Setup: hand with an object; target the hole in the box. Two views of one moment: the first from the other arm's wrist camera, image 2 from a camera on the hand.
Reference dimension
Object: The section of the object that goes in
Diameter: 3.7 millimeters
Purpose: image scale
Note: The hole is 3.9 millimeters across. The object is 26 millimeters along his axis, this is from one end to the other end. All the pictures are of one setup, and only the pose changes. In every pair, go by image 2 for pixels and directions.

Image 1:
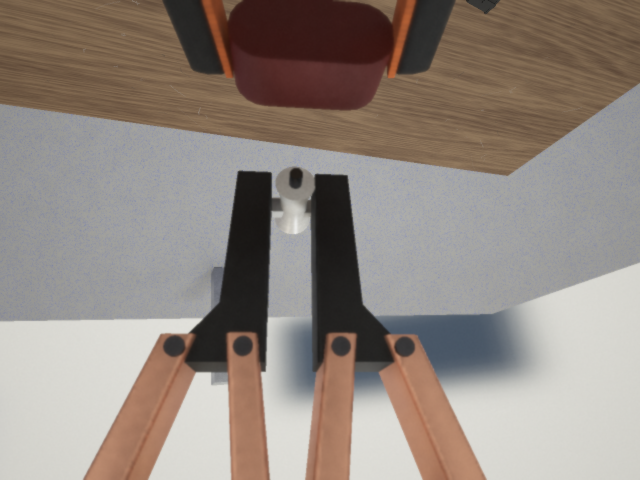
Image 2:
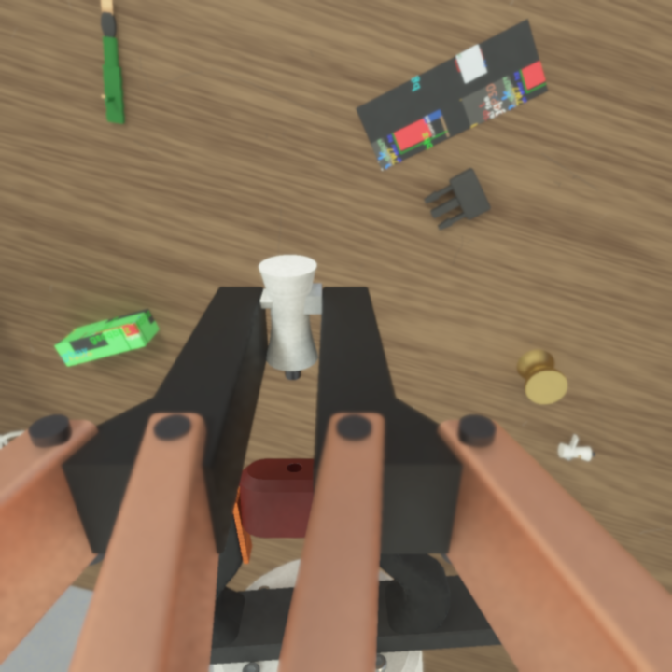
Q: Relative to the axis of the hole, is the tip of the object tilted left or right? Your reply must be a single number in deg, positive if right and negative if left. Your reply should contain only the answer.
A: 1.0
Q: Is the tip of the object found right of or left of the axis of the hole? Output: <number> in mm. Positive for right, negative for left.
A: 0.3
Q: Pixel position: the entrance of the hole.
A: (294, 467)

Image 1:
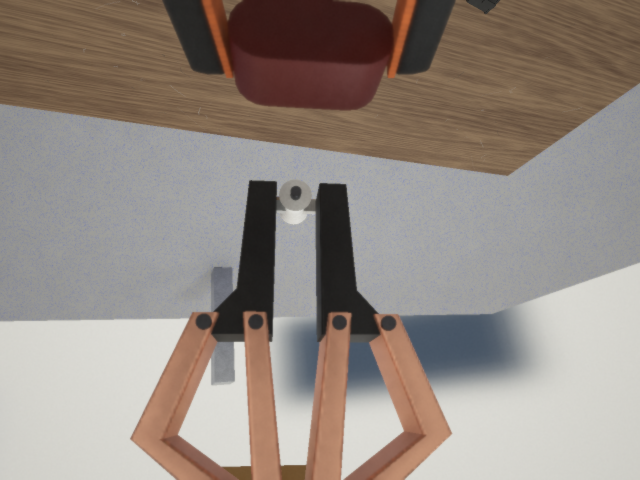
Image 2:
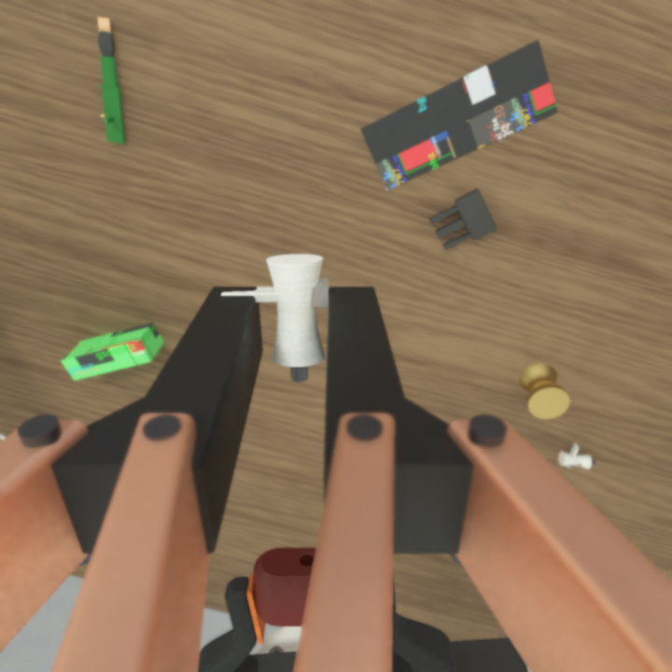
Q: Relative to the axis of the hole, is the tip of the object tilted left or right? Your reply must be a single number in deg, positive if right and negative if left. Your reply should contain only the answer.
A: 0.4
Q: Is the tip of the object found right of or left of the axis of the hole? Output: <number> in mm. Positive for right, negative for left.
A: -0.3
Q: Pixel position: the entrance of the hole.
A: (306, 559)

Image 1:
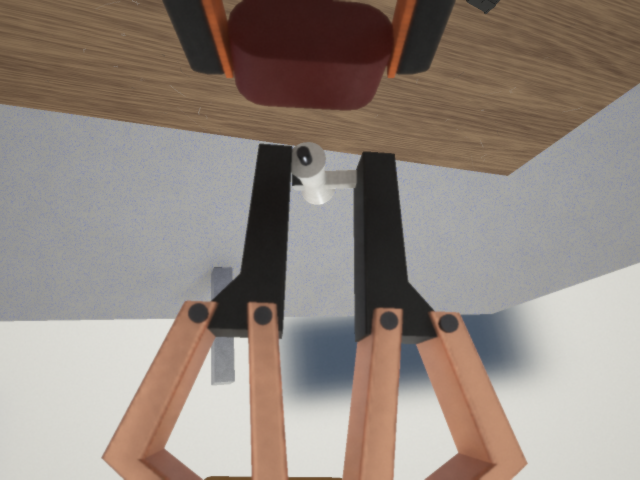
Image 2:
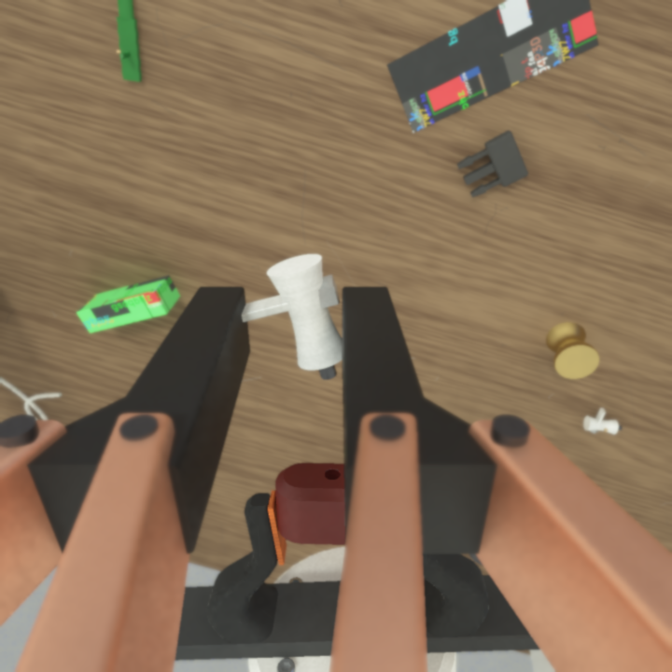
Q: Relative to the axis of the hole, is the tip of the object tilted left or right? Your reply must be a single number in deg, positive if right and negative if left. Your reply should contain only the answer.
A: 15.2
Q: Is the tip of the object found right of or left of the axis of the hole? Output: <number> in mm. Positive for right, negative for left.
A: -0.7
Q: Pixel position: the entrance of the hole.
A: (332, 474)

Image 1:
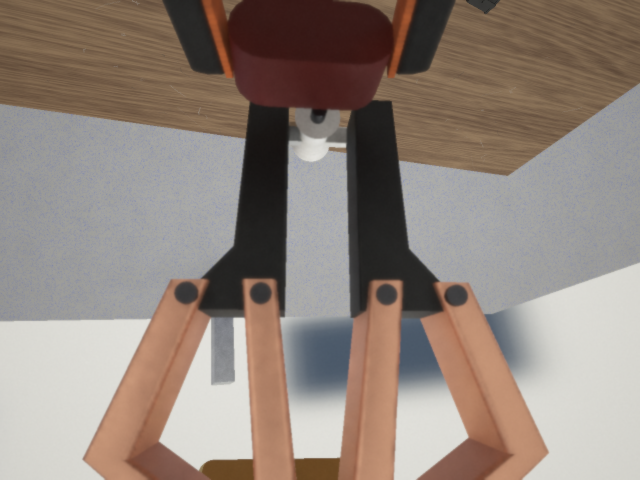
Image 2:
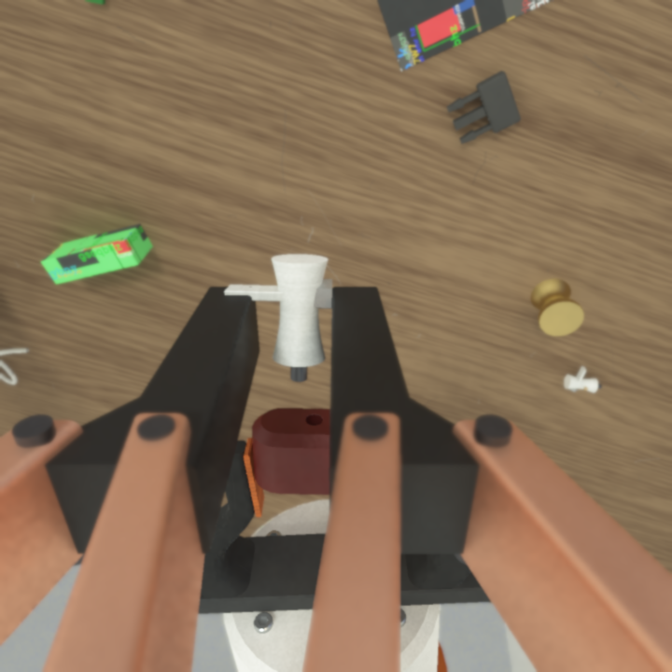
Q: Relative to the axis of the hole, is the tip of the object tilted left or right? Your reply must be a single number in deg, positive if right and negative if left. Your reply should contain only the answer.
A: -0.5
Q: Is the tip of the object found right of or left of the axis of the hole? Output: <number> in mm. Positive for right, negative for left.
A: -3.4
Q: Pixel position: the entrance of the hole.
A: (314, 419)
